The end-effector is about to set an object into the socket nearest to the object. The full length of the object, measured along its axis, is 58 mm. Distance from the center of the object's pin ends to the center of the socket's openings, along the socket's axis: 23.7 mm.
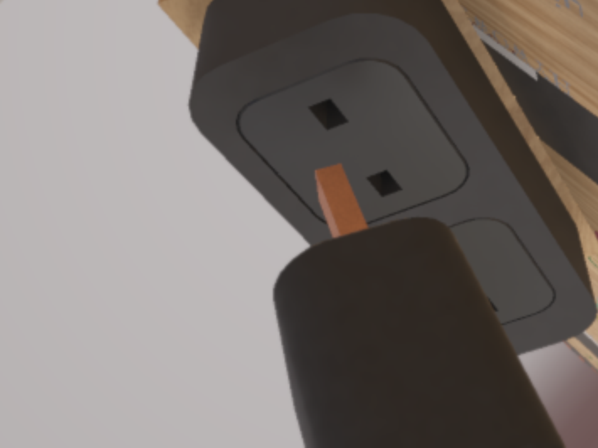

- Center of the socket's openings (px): (357, 150)
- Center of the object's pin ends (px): (335, 229)
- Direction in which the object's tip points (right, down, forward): [-0.36, -0.53, 0.77]
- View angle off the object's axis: 47.2 degrees
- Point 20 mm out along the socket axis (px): (359, 238)
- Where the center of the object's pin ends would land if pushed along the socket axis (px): (335, 123)
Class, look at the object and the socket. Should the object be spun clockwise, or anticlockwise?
anticlockwise
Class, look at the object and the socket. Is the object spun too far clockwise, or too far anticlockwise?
clockwise
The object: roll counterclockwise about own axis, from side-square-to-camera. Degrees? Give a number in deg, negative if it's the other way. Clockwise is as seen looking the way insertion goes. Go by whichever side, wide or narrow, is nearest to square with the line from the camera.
-9.5
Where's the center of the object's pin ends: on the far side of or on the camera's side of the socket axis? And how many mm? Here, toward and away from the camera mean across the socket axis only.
7 mm to the camera's side
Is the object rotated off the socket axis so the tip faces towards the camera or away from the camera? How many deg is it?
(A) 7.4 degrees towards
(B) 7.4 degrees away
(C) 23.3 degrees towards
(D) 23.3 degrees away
B
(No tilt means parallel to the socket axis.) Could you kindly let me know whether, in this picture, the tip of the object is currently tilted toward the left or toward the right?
The tip is tilted toward the left.
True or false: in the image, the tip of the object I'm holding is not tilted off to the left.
False
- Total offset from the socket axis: 8 mm
